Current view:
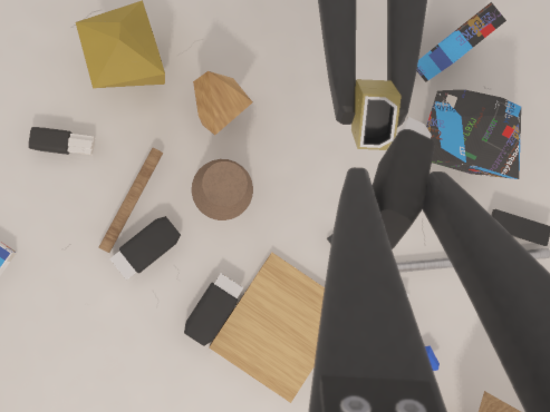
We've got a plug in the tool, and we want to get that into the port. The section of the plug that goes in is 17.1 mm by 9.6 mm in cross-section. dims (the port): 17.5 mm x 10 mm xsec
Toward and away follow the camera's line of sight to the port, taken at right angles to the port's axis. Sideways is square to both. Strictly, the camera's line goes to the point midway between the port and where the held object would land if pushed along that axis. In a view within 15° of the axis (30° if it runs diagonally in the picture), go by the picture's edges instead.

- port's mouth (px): (378, 122)
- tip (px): (409, 140)
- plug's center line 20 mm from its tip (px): (400, 178)
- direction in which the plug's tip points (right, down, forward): [0.32, -0.62, 0.72]
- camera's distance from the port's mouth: 25.1 cm
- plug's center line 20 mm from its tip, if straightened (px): (421, 161)

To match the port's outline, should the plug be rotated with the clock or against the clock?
against

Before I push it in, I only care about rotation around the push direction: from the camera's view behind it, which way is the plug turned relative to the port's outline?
Clockwise

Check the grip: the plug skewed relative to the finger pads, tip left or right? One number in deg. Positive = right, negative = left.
15.6

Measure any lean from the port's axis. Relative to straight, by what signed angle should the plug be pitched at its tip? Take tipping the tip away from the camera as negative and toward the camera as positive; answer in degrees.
-8.0°

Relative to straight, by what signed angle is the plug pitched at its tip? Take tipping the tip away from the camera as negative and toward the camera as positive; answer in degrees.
+8.0°

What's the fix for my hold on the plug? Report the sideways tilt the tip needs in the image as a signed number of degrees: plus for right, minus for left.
-23.6°
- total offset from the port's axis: 6.6 mm
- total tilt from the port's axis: 24.9°
